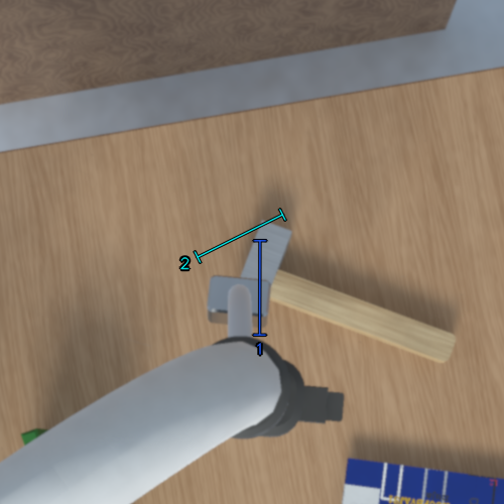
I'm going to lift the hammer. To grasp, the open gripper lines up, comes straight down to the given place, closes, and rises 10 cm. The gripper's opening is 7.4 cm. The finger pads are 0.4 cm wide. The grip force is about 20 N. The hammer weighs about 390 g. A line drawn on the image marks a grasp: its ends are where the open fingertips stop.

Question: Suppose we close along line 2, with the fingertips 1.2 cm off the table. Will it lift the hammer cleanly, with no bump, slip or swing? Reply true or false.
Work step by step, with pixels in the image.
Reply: Open fingertips: [197, 257] and [282, 214]
Way in: clear.
The fingers overlap it by 1.2 cm from their tips.
They only catch its edge, so the first finger pushes it aside.
Answer: false
